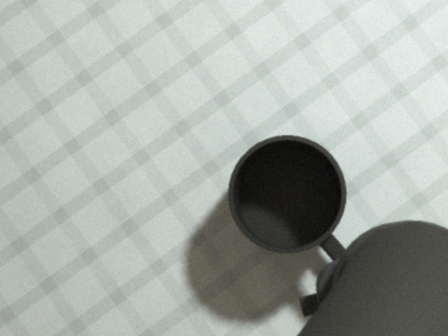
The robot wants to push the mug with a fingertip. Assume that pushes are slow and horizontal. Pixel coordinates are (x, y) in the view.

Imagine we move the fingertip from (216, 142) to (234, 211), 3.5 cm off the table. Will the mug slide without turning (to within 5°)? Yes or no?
No

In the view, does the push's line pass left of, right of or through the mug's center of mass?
Left of it
